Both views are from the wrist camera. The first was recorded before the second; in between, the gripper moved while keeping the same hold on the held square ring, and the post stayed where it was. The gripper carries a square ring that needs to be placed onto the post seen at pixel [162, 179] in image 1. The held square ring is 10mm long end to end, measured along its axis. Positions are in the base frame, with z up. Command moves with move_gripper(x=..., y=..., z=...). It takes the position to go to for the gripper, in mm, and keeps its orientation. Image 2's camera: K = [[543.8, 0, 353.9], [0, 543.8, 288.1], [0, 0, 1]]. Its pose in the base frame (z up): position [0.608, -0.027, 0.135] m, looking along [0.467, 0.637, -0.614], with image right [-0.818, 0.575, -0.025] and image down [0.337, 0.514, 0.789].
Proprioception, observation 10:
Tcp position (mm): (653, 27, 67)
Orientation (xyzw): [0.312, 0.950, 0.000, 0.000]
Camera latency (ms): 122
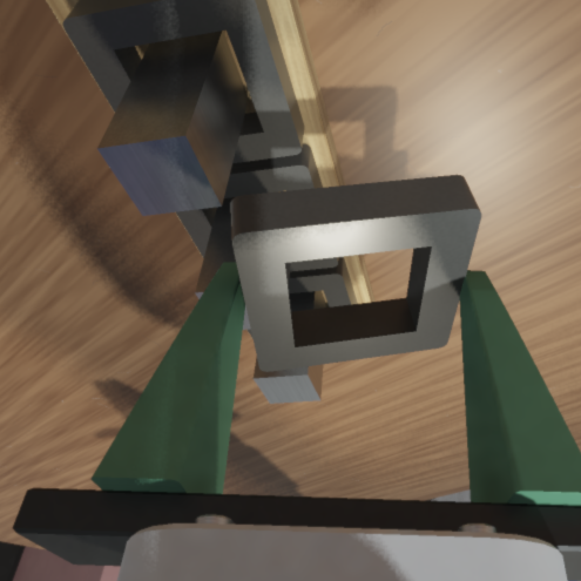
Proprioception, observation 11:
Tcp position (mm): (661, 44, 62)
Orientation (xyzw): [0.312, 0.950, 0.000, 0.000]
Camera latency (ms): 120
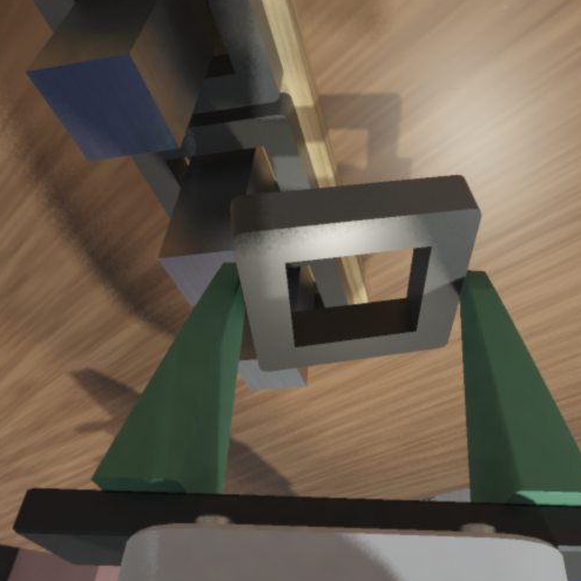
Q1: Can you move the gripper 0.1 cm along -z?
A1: move_gripper(x=661, y=44, z=61)

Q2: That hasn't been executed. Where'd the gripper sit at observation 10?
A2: (653, 27, 67)
